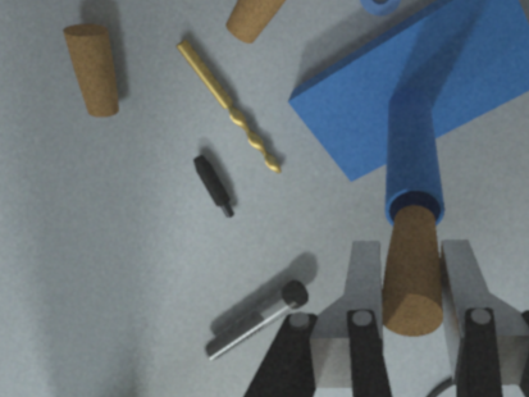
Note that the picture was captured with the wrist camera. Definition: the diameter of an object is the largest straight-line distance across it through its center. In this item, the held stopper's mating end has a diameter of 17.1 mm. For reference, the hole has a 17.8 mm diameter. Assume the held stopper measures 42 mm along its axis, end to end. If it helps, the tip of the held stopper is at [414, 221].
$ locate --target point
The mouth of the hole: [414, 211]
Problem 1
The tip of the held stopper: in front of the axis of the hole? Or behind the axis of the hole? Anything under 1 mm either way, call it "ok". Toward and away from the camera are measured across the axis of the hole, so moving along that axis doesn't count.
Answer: behind
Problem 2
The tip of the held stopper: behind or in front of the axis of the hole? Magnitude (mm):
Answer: behind, 4.0 mm
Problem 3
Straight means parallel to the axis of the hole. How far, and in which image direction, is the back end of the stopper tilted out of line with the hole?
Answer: 3.4° to the left
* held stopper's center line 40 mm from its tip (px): [410, 311]
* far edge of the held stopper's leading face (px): [415, 236]
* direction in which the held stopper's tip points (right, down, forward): [0.09, -0.59, 0.81]
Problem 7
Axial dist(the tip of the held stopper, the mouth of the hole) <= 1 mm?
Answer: yes
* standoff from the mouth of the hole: 0.6 mm
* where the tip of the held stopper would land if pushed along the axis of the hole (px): [414, 220]
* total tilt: 3.4 deg
